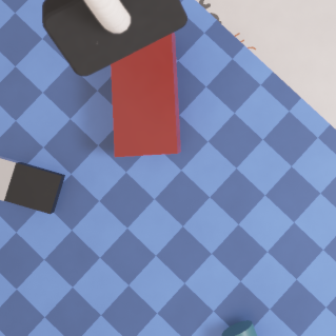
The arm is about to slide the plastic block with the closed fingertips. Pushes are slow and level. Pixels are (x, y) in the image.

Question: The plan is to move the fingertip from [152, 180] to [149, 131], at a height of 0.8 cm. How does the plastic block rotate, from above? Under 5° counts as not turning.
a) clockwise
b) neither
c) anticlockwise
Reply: b
